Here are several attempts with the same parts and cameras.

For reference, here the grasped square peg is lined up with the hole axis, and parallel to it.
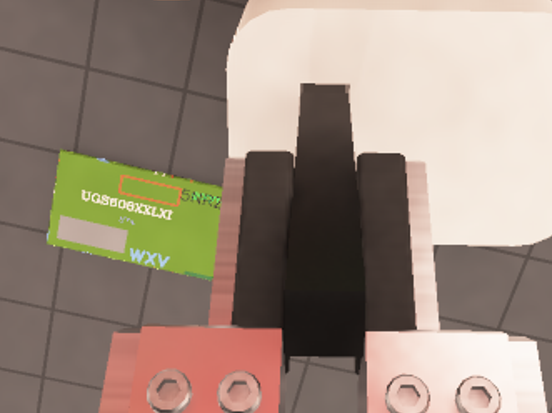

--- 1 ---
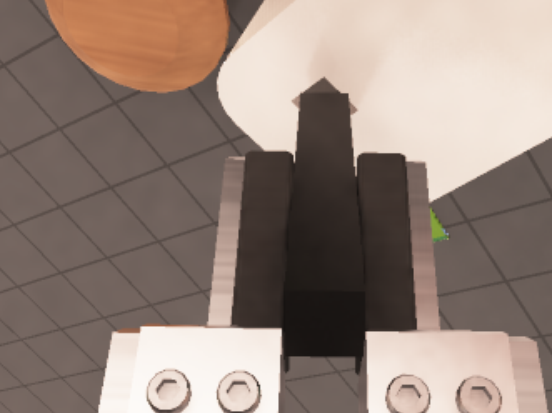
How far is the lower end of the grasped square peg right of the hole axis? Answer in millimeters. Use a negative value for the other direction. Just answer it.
0.7
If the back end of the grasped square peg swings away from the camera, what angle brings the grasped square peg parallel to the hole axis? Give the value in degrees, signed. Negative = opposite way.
18
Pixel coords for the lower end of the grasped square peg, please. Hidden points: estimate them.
(324, 115)
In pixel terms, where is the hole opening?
(324, 105)

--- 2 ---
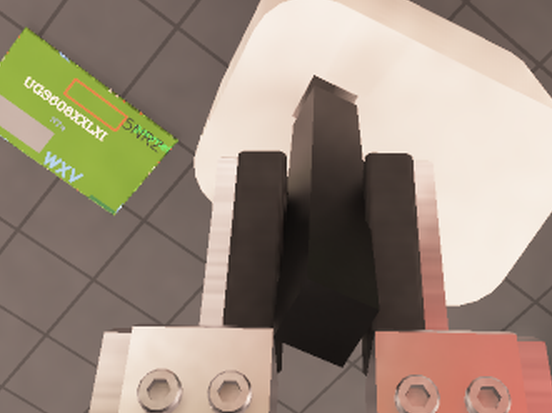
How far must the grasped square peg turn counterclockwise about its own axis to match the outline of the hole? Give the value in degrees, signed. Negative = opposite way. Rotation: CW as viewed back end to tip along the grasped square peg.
0
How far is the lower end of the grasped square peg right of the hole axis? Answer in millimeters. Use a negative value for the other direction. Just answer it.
0.0
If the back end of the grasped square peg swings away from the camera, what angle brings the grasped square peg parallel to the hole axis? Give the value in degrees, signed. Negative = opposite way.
0
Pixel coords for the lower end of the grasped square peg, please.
(324, 115)
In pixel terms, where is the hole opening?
(324, 106)

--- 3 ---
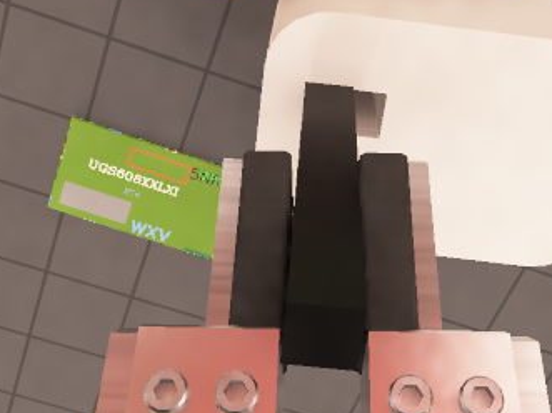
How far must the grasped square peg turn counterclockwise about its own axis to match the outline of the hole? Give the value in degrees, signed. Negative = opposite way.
-1
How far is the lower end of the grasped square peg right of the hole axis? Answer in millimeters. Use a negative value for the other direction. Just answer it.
-6.0
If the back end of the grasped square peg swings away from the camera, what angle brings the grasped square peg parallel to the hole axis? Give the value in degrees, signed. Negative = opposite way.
0
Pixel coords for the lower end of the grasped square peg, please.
(327, 106)
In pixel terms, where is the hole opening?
(358, 113)

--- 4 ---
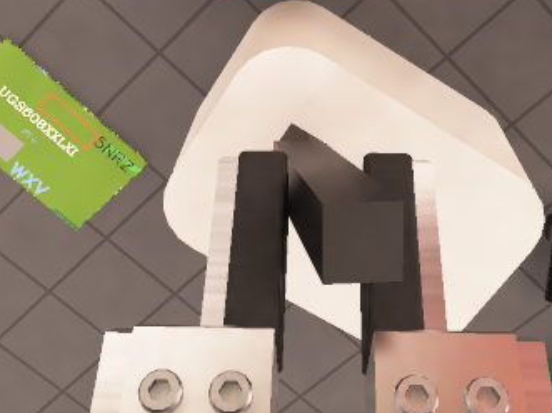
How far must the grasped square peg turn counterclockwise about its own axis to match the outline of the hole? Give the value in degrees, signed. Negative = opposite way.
-32
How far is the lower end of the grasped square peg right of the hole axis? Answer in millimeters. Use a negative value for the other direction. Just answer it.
-0.2
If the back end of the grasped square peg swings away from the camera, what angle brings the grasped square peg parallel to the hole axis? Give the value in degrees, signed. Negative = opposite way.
18
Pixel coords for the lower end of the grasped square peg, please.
(297, 163)
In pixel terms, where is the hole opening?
(299, 153)
